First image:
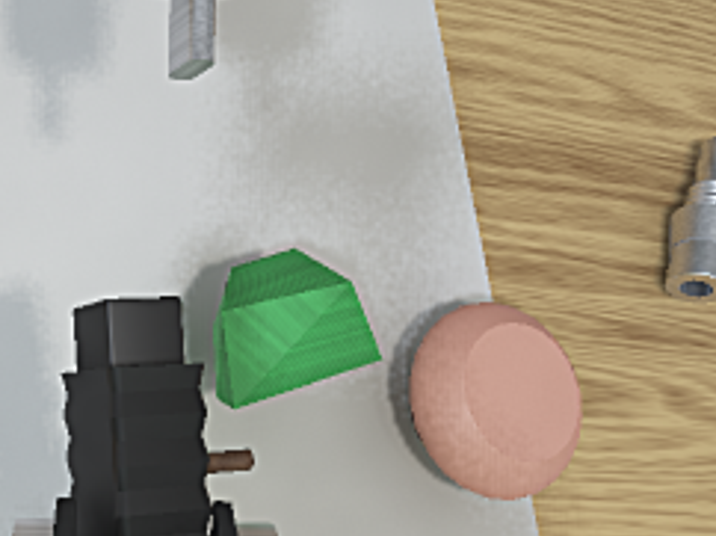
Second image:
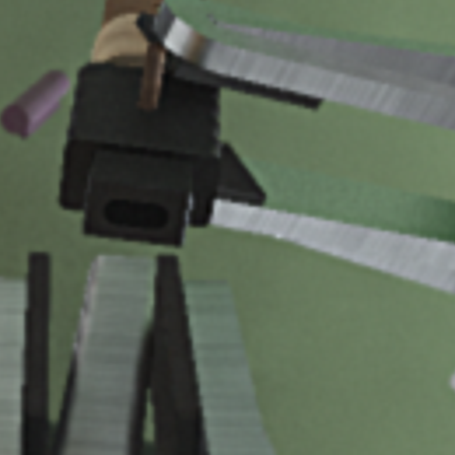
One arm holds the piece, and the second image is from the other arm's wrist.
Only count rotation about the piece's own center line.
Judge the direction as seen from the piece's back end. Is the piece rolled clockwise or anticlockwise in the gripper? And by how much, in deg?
Clockwise, 17.1°
